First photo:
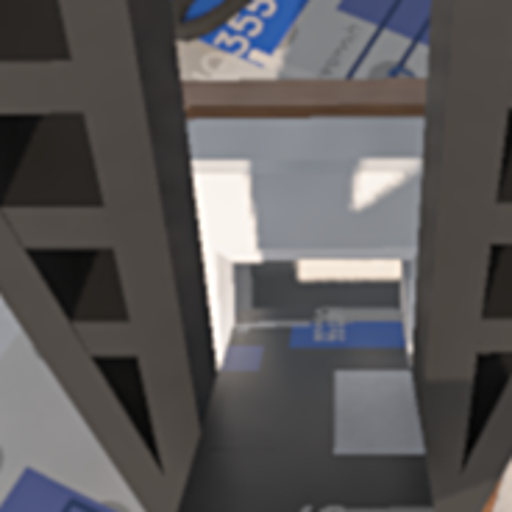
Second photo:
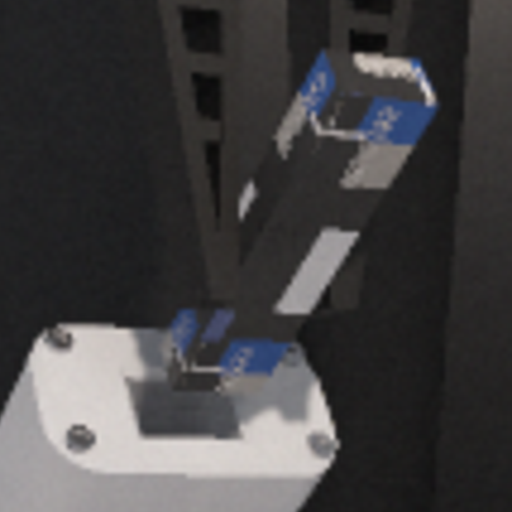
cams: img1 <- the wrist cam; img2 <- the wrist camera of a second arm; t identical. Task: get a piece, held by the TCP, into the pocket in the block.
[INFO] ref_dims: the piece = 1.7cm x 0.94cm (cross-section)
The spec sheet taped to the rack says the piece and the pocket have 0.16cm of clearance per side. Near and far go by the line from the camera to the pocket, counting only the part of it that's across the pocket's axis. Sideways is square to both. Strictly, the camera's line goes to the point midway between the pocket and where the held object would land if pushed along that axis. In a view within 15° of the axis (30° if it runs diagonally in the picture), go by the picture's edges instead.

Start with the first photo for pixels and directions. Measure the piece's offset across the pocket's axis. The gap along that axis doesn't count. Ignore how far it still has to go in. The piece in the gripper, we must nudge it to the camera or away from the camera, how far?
To the camera, 1 mm.
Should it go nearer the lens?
Yes
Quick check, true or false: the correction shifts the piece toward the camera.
True
